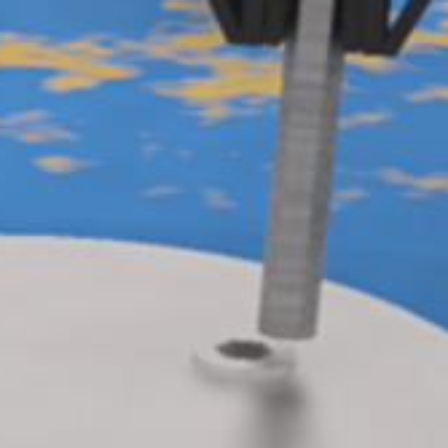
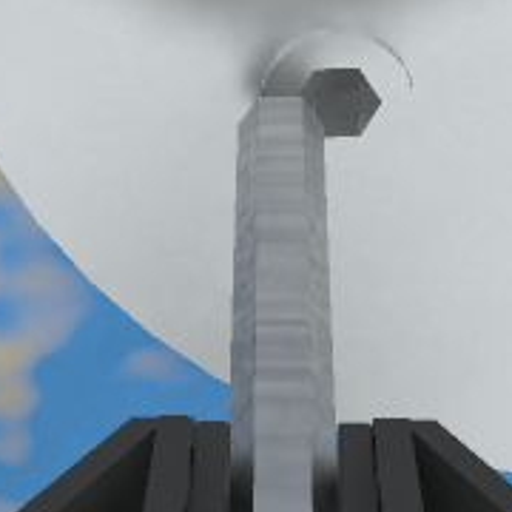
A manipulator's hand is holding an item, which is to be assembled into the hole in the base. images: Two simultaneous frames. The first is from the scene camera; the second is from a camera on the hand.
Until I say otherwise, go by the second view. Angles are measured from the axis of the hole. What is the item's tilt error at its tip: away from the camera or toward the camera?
The tip is off by 11° toward the camera.
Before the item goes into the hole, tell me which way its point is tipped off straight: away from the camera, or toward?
Toward
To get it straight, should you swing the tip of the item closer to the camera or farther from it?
farther
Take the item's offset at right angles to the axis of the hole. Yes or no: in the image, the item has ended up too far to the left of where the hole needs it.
Yes
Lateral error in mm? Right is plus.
-4.0 mm
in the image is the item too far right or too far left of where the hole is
too far left
